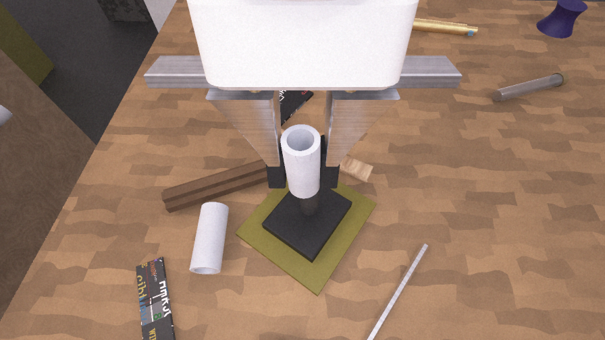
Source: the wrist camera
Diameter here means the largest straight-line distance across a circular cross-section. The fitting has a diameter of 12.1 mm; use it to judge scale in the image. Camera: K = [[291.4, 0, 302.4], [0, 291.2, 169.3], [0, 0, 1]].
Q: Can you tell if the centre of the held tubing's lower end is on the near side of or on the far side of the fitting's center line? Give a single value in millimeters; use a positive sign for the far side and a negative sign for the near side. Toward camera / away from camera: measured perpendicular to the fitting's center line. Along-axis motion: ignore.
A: -0.5
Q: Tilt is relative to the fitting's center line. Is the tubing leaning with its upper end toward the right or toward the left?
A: Its upper end is leaning toward the left.
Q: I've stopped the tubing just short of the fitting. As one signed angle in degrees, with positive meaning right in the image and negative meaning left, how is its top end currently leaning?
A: -2.0°
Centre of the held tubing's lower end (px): [304, 184]
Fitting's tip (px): [309, 193]
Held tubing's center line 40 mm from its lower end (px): [300, 141]
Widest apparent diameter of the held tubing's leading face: 32 px
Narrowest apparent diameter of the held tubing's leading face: 27 px
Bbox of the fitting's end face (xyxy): [302, 186, 317, 200]
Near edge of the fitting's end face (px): [309, 200]
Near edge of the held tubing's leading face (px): [304, 198]
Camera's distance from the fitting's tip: 17.6 cm
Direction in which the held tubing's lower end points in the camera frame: [0.04, 0.53, 0.85]
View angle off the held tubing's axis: 29.1°
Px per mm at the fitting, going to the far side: 1.5
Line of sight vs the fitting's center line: 28.1°
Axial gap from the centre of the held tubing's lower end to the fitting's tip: 11.1 mm
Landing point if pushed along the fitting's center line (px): [304, 193]
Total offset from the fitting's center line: 3.4 mm
